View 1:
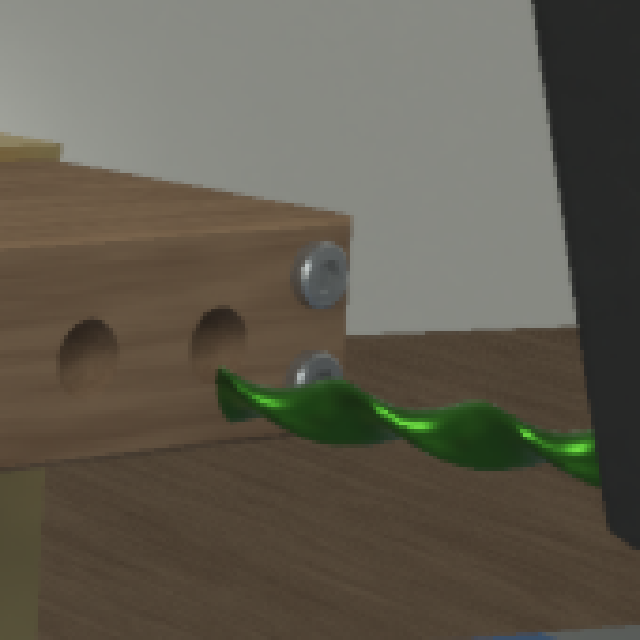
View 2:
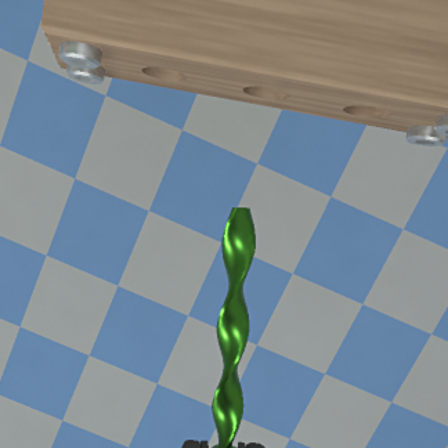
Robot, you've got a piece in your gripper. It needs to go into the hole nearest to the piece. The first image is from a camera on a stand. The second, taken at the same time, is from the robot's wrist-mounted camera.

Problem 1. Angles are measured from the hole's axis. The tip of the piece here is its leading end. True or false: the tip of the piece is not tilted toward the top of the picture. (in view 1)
True

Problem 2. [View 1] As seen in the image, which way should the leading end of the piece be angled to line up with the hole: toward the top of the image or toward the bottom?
top

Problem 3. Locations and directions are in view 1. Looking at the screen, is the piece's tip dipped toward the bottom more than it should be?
Yes

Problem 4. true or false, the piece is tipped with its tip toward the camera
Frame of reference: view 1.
true

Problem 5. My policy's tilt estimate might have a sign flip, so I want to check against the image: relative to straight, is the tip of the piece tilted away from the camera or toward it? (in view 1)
The tip is tilted toward the camera.

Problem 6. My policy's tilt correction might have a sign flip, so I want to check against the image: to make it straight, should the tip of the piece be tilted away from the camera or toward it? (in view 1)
The tip should be tilted away from the camera.
